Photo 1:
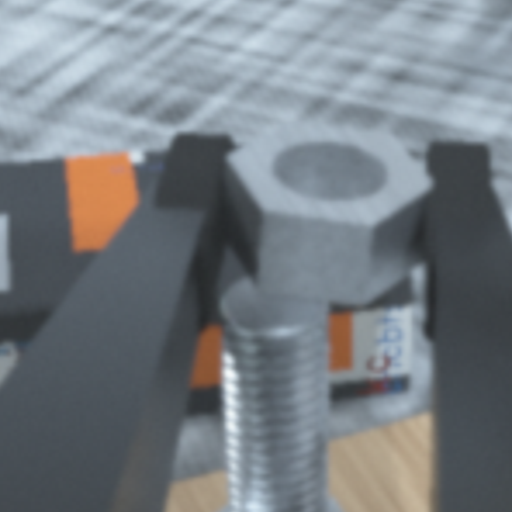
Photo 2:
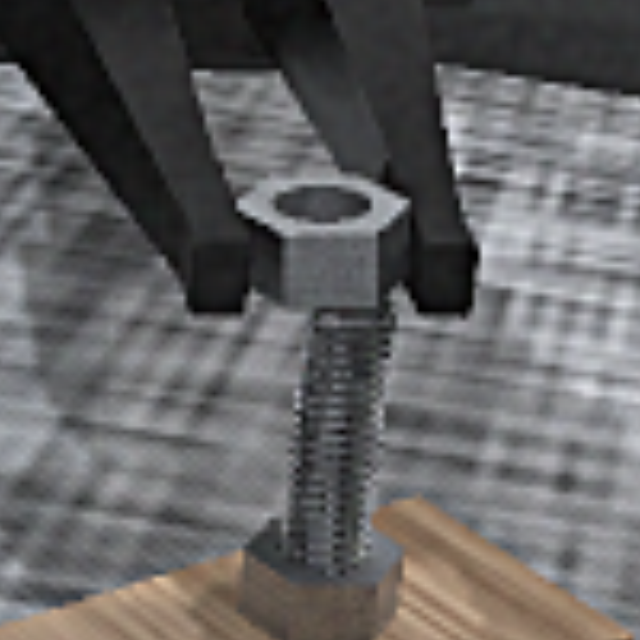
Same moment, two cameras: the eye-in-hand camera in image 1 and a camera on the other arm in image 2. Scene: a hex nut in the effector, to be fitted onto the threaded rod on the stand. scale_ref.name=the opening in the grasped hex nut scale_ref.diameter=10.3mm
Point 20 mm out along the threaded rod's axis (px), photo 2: (370, 126)
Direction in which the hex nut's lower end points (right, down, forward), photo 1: [-0.09, 0.93, 0.37]
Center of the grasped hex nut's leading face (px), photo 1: (322, 251)
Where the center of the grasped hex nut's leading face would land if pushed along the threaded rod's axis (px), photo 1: (322, 286)
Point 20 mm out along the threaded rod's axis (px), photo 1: (271, 105)
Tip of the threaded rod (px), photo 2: (351, 302)
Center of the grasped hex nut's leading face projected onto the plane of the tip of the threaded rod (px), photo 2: (318, 312)
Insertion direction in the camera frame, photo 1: [-0.01, 0.93, 0.37]
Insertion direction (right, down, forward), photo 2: [-0.13, 0.89, 0.43]

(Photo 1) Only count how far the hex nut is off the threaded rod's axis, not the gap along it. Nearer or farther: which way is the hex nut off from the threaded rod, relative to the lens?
Farther
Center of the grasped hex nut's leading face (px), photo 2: (321, 279)
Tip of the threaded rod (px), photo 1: (274, 300)

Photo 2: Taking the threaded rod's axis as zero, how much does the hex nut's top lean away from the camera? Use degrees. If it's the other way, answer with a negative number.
-1

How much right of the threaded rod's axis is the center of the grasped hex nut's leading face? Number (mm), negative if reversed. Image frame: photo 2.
-3
